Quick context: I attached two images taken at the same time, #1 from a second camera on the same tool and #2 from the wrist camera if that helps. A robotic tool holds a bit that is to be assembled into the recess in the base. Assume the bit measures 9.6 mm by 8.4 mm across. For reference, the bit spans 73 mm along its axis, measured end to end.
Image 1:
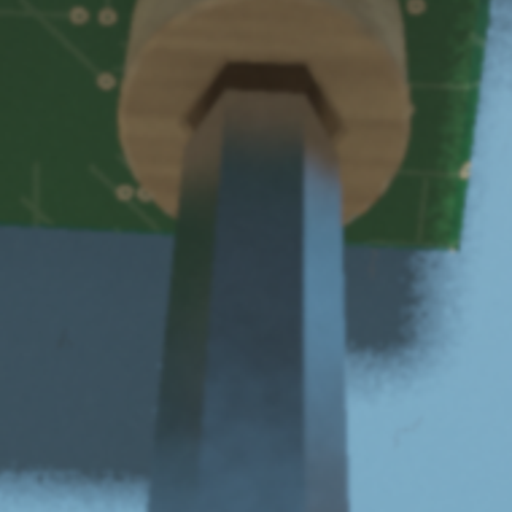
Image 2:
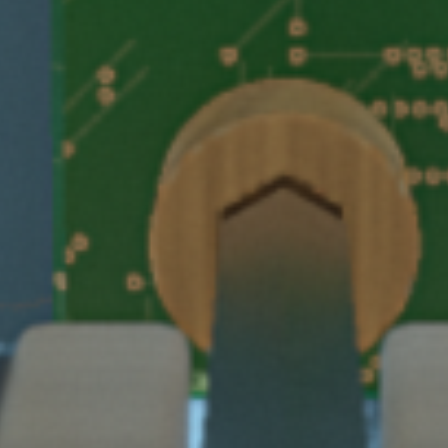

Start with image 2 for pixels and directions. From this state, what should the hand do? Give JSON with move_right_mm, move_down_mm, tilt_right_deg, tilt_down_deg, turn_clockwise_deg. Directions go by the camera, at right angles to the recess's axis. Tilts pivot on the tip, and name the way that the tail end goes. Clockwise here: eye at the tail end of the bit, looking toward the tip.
{"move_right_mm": 0.0, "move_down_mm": 0.1, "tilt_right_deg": 0, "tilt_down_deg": 0, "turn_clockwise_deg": 0}
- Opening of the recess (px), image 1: (263, 125)
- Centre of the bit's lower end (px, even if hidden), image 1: (261, 147)
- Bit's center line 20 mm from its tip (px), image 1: (254, 327)
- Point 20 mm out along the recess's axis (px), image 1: (256, 299)
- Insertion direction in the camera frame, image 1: [0.09, -0.53, 0.84]
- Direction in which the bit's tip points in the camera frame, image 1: [0.09, -0.53, 0.85]
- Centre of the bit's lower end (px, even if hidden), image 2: (283, 256)
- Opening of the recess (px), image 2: (284, 246)
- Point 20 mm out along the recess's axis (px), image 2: (284, 329)
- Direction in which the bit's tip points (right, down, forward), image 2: [0.00, -0.10, 0.99]
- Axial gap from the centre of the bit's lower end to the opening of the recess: 0.28 cm
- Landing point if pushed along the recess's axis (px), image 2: (283, 245)
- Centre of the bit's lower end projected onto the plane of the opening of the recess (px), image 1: (262, 126)
